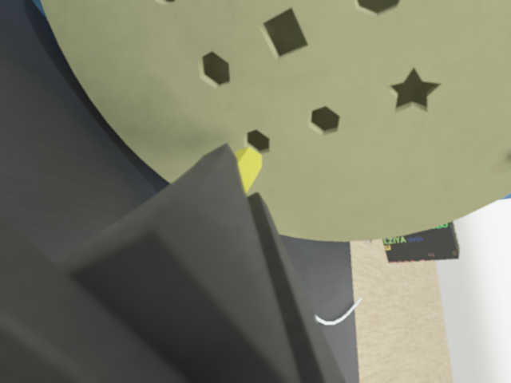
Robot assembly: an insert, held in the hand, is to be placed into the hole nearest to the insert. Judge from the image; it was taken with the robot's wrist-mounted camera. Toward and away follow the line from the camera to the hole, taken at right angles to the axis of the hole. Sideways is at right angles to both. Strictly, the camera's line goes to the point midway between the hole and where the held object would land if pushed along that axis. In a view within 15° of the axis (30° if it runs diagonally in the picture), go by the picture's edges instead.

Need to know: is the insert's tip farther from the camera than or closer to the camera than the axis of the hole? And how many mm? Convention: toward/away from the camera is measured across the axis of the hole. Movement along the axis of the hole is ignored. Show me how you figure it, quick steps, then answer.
Tip at (250, 158), hole at (256, 142)
Gap along the axis ≈ 10.2 mm
Pushed straight in, it lands at (260, 141)
Its miss has a component of 3.2 px closer to the camera
Scale that way ≈ 2.22 px/mm
Offset = 3.2 / 2.22 = 1.4 mm
Final answer: closer, 1.4 mm
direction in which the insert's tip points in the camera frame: [0.35, -0.64, 0.69]
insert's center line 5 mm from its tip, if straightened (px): (244, 166)
